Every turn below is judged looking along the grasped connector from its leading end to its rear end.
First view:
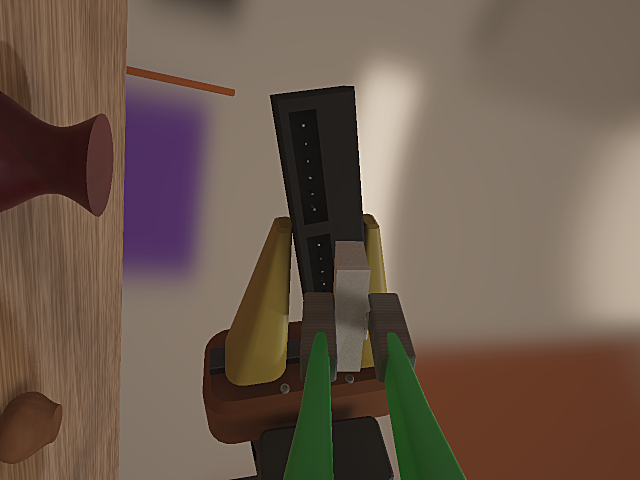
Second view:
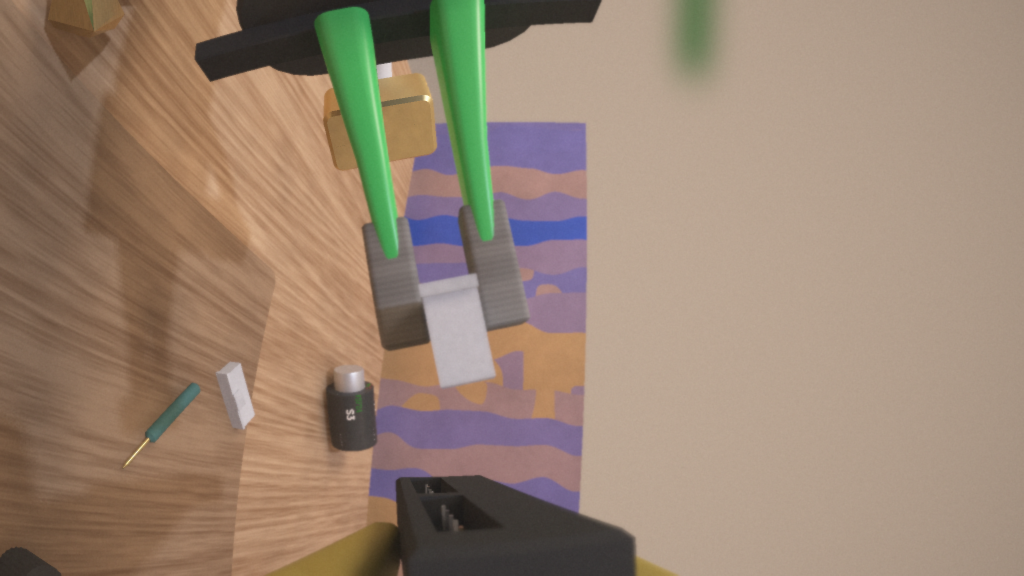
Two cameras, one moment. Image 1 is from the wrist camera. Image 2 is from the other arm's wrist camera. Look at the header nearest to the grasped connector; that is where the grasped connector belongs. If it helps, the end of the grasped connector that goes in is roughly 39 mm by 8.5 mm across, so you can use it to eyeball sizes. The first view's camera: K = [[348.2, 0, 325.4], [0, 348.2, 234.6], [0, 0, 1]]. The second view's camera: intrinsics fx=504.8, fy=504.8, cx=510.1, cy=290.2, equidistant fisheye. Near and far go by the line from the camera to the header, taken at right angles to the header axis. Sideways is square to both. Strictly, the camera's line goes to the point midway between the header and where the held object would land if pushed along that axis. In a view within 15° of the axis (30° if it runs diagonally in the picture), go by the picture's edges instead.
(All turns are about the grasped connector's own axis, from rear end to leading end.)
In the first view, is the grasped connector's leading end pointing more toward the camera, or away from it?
Away
